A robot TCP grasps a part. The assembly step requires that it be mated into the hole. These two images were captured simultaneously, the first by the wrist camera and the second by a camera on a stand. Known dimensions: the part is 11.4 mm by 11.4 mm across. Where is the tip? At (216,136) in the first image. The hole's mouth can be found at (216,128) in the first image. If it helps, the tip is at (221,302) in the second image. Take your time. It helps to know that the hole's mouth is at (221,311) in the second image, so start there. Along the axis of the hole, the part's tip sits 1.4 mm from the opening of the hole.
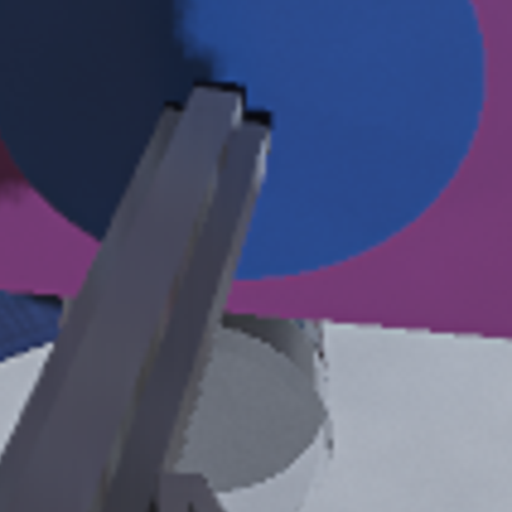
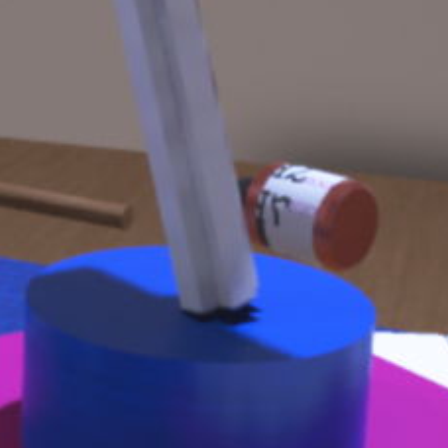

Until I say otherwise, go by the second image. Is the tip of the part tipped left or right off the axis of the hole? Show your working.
Tip at (221,302)
30 mm back along its center line: (180,112)
If it were straight, that would be at (233,109)
The difference has a component of 52.8 px left
At about 6.7 px/mm, that's 52.8 / 6.7 = 7.9 mm
Its rear end leans asin(7.9 / 30) = 15° that way, so its tip points right
Final answer: Right

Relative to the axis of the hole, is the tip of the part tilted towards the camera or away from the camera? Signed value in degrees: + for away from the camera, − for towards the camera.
-2
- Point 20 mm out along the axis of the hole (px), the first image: (217,255)
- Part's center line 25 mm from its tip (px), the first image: (172,250)
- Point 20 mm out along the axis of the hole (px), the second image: (229,184)
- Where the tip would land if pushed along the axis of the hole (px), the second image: (221,311)
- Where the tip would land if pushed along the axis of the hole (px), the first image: (216,128)

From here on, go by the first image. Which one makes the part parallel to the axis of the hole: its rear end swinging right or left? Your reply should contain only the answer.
Right

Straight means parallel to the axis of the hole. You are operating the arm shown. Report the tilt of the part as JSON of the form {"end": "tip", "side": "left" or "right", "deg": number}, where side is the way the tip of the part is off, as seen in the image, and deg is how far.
{"end": "tip", "side": "right", "deg": 10}
